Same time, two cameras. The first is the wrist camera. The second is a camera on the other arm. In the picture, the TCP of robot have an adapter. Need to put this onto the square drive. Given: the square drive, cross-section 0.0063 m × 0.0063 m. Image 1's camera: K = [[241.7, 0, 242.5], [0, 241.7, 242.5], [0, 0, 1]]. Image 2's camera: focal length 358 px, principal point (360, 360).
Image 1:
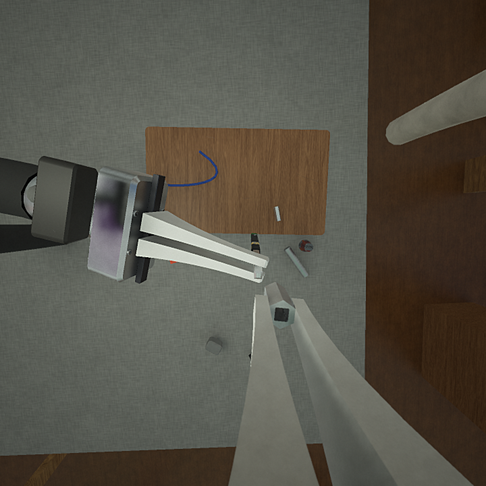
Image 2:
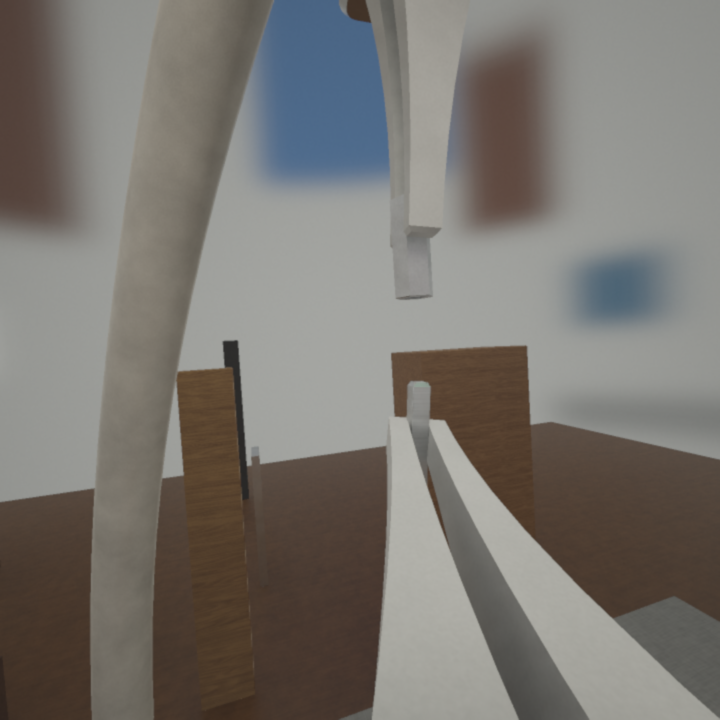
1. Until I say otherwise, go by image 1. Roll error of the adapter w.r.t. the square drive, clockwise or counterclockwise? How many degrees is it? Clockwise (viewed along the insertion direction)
Clockwise, 3 degrees

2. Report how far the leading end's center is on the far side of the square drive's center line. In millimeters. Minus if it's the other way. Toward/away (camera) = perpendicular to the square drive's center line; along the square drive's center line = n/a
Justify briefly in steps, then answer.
Image 1: leading end at (274, 292), square drive at (258, 275)
Image 2: leading end at (414, 297), square drive at (419, 381)
Let g be the gap along the axis, d the offset away from image 1's camera, and s the offset to the right in image 1
s ≈ 8.6 mm
In image 1 it looks 11.7 mm out along the axis: 0.32 g + 0.94 d - 0.07 s = 11.7
In image 2 it looks 31.1 mm out along the axis: 1.0 g + 0.05 d + 0.08 s = 31.1
Solving: g = 30.3 mm, d = 2.8 mm
Final answer: 2.8

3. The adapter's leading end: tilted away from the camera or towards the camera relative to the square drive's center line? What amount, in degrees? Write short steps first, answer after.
Leading end at (274, 292)
30 mm back along its center line: (280, 310)
If it were straight, that would be at (280, 315)
The difference has a component of 5.3 px towards the camera
At about 1.83 px/mm, that's 5.3 / 1.83 = 2.9 mm
Its back end leans asin(2.9 / 30) = 6° that way, so its leading end points away from the camera
Final answer: Away, 6 degrees

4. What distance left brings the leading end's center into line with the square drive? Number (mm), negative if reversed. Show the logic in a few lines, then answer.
Leading end at (274, 292), square drive at (258, 275)
Gap along the axis ≈ 30.5 mm
Pushed straight on, it lands at (270, 277)
Its miss has a component of 11.4 px right
Scale that way ≈ 1.33 px/mm
Offset = 11.4 / 1.33 = 8.6 mm
Final answer: 8.6
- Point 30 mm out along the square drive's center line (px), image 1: (260, 290)
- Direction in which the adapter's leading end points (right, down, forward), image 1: [0.03, -0.09, 1.00]
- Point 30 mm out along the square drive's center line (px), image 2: (421, 295)
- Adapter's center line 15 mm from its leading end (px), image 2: (412, 257)
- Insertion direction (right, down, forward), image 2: [-0.03, 1.00, 0.04]
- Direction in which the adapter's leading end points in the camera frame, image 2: [0.07, 1.00, 0.07]
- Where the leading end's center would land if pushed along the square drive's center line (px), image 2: (411, 379)

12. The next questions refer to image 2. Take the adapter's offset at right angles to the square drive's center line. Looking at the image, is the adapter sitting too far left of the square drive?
Yes

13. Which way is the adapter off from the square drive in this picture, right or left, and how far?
Left, 2.6 mm
